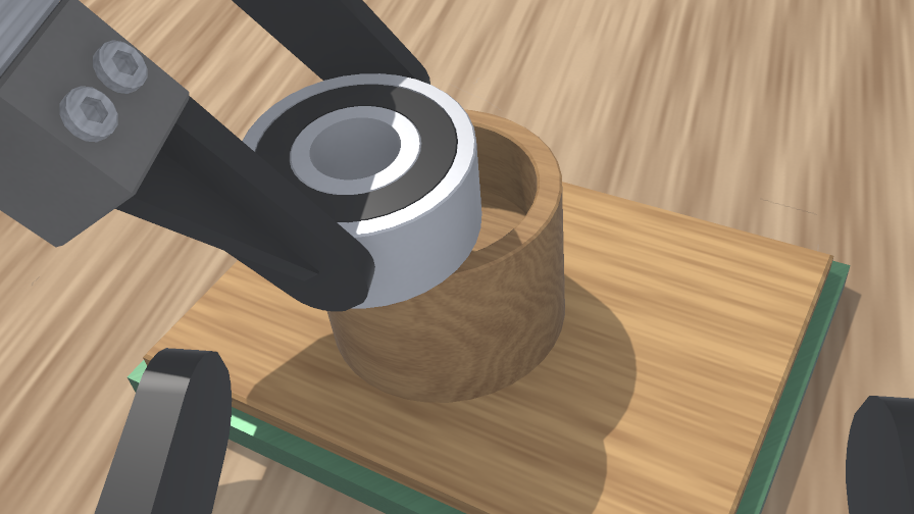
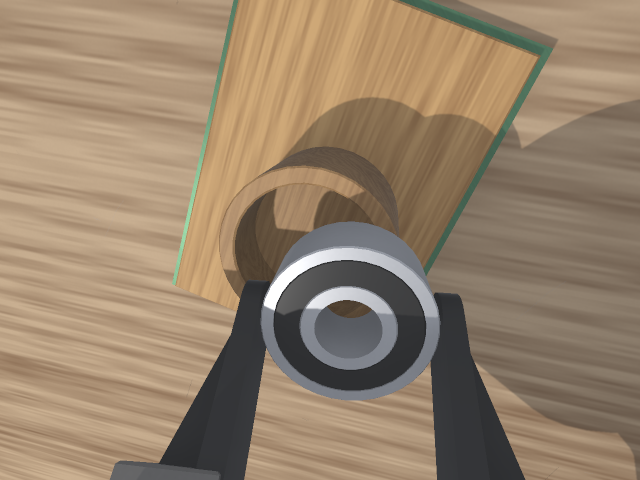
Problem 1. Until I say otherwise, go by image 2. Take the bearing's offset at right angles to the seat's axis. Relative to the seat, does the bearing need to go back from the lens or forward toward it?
Forward toward the lens, 4.0 mm.
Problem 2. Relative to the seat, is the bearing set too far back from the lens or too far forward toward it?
Too far back from the lens, 4.0 mm.
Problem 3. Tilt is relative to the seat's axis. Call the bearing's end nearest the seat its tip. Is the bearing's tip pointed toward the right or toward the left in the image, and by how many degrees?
Toward the left, 3.4°
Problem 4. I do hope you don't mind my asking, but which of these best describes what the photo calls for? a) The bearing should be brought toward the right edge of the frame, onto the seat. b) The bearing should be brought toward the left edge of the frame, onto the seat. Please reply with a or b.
b
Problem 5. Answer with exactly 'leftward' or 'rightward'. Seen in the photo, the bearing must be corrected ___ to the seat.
leftward
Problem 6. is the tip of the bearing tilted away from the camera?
yes
